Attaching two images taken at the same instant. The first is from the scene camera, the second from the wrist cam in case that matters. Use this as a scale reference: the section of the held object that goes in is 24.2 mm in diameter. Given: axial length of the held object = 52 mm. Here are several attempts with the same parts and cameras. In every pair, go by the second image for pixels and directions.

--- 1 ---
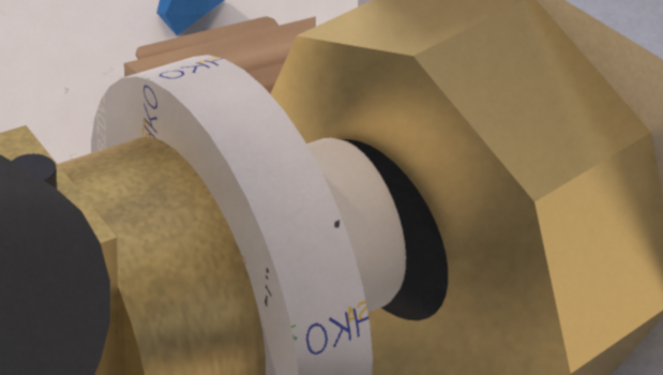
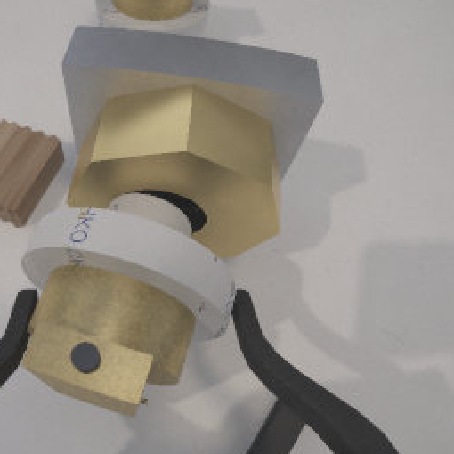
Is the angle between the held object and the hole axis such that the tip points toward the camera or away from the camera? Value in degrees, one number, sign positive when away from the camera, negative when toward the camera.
2
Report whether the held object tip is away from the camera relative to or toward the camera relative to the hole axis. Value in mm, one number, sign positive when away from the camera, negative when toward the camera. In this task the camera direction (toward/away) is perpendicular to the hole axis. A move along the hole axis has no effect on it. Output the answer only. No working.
-1.5
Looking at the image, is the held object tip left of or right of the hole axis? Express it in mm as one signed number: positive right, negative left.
-2.2
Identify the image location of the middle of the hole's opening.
(158, 215)
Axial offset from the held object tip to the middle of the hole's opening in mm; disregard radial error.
1.9 mm

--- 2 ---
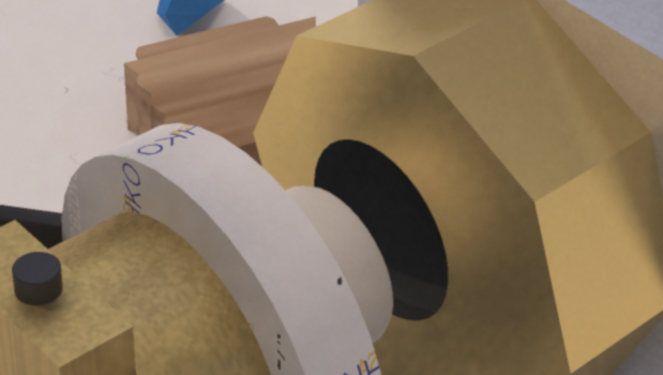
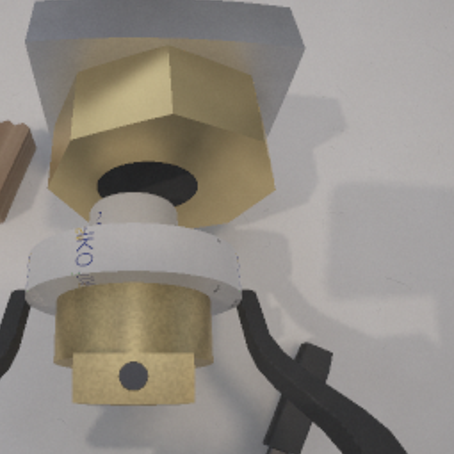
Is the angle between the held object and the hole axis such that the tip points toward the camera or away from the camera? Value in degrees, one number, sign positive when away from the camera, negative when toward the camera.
0
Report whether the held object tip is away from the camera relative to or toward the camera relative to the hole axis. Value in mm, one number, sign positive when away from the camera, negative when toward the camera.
5.8
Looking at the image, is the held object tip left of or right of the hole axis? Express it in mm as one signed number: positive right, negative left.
-3.8
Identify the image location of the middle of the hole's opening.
(147, 188)
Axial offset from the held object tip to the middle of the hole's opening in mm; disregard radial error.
4.2 mm

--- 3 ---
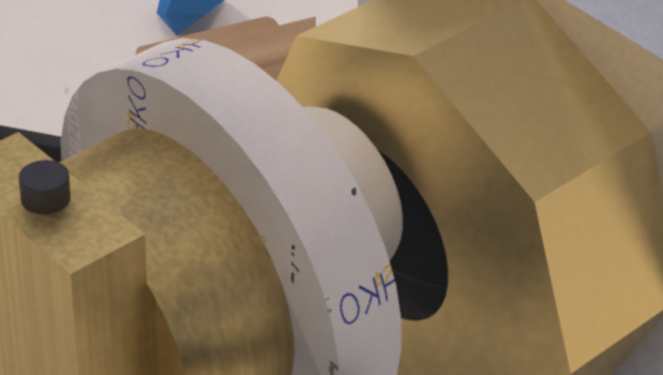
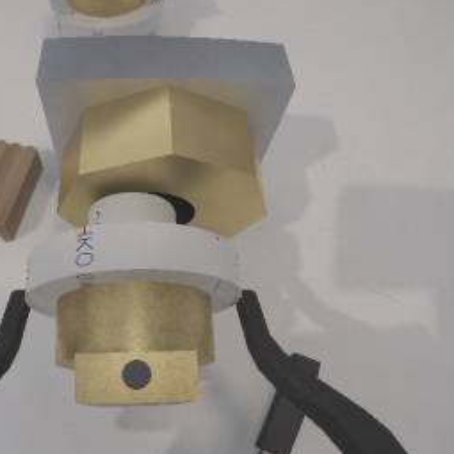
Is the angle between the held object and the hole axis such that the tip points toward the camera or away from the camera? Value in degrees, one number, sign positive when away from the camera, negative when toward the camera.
1
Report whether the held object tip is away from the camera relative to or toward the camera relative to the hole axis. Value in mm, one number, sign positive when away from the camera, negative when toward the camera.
-6.1
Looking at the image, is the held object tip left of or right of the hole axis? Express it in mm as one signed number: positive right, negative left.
-4.9
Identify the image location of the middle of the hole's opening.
(148, 214)
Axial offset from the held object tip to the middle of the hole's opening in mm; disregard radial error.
2.3 mm

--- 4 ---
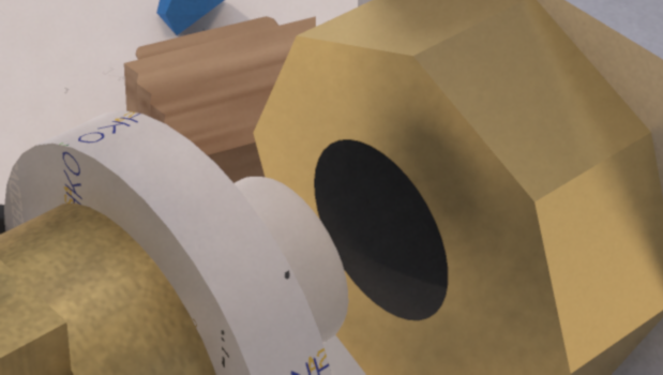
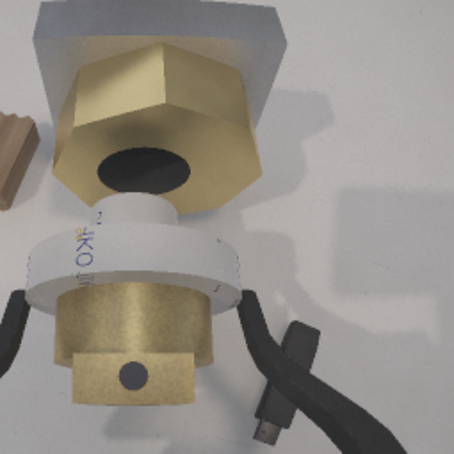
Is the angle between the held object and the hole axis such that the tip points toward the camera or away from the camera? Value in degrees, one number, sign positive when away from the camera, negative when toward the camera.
0
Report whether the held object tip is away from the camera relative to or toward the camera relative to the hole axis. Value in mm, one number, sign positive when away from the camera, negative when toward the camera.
-0.9
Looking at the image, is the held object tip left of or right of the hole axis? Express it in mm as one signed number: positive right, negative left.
-3.0
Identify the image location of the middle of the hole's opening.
(143, 173)
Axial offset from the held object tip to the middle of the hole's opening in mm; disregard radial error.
13.0 mm
